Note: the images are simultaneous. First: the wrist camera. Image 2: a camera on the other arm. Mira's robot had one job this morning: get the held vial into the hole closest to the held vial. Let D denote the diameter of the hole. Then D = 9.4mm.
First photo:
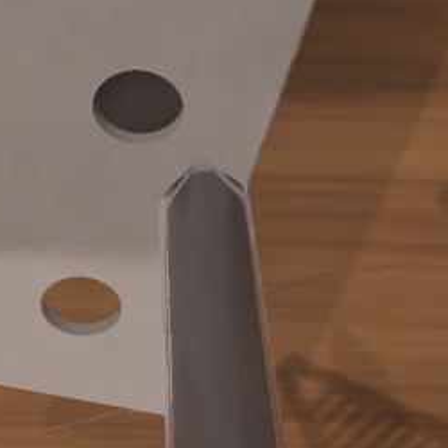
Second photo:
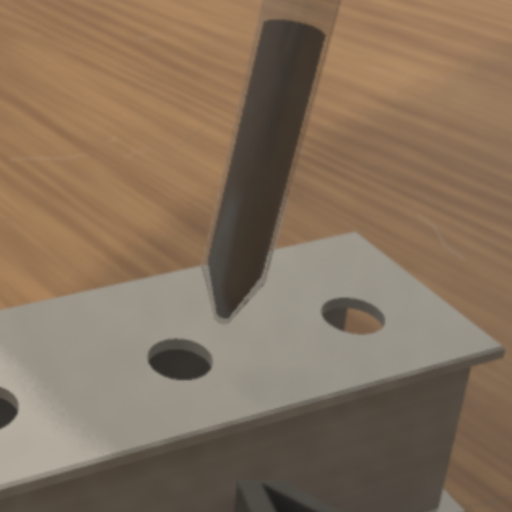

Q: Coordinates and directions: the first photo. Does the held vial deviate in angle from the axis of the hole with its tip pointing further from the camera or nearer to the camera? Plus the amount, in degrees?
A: further, 7°
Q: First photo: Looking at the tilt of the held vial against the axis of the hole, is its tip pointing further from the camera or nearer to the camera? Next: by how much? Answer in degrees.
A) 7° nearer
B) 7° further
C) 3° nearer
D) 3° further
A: B
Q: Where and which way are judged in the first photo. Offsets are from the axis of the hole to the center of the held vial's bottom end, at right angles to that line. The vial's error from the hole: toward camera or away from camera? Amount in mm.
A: Toward camera, 1.0 mm.
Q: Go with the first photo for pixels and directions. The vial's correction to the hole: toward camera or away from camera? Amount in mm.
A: Away from camera, 1.0 mm.
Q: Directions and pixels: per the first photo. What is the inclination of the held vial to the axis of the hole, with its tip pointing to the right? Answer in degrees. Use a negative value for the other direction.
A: -3
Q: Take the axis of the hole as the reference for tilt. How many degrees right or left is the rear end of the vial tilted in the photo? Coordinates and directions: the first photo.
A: 3° right.
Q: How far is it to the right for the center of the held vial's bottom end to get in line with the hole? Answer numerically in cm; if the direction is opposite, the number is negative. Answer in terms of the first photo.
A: -0.69
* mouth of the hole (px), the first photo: [138, 108]
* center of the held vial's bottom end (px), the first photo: [202, 168]
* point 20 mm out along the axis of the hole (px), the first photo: [123, 233]
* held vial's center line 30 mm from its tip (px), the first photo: [218, 368]
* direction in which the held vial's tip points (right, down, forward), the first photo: [-0.09, -0.47, 0.88]
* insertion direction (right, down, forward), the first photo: [-0.02, -0.57, 0.82]
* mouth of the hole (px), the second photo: [180, 358]
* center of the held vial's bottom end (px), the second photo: [221, 319]
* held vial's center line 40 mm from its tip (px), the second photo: [293, 33]
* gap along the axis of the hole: 1.08 cm
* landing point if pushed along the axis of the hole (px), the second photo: [216, 383]
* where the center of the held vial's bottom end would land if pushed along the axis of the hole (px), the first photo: [204, 105]
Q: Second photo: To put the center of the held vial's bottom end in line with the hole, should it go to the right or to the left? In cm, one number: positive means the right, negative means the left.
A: -0.53
